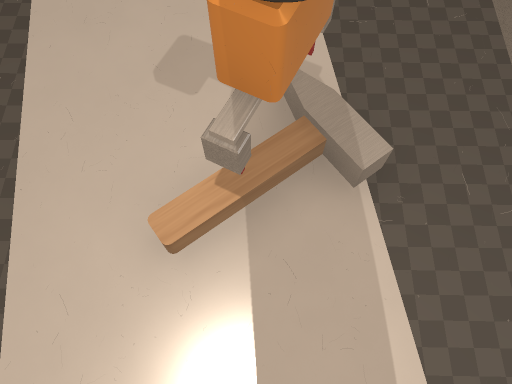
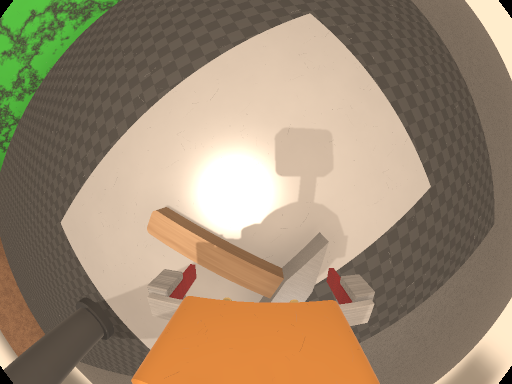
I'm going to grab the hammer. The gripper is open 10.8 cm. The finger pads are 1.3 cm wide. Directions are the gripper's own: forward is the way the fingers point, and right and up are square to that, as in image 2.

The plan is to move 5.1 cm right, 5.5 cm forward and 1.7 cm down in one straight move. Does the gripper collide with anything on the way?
Yes

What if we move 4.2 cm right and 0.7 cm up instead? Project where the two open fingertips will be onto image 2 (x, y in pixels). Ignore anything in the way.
[247, 267] and [372, 262]
